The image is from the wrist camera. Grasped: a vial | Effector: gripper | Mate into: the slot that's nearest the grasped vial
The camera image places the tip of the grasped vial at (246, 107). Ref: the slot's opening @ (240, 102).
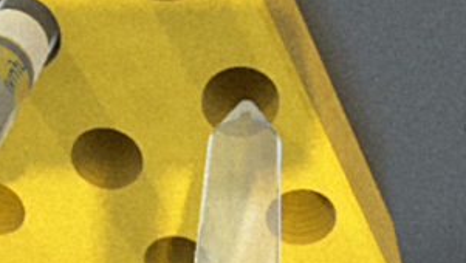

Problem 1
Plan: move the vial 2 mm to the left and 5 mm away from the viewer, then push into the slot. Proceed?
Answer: Not yet. Tilt the vial's tail end 8° toward the viewer, pivoting on its tip. Then make that move, and push it straight in.
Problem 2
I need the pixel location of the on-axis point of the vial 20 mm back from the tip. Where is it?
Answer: (243, 166)
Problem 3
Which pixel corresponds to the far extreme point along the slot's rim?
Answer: (238, 137)
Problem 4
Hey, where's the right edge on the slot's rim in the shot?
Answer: (279, 104)
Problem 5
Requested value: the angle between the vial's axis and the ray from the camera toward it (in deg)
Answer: 37°
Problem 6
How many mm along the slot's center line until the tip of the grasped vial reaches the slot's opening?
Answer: 11 mm
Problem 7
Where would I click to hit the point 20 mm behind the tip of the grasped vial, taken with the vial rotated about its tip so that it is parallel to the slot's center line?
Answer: (244, 154)
